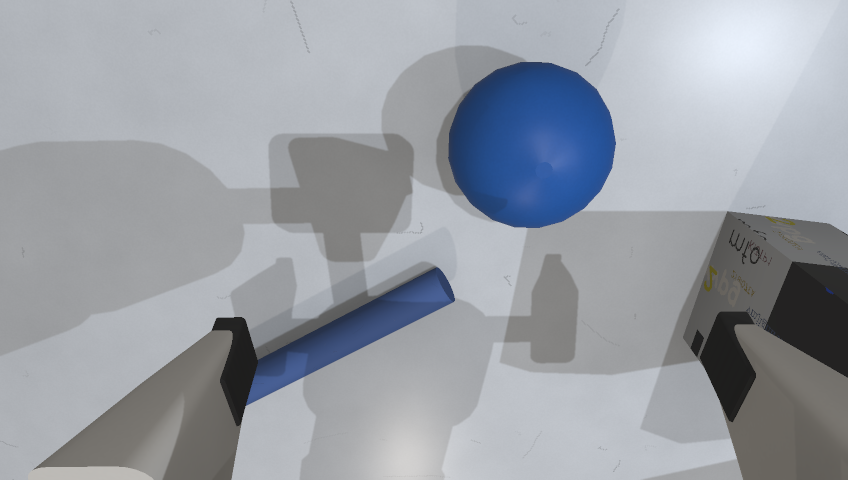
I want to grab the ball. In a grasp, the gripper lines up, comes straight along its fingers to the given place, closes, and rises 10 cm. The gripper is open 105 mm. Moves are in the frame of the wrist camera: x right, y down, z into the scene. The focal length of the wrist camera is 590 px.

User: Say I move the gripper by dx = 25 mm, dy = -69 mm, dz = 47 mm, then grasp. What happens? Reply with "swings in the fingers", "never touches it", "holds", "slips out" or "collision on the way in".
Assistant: slips out

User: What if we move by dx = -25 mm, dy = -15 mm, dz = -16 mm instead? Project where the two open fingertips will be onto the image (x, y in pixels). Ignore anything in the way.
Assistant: (110, 279) and (622, 272)
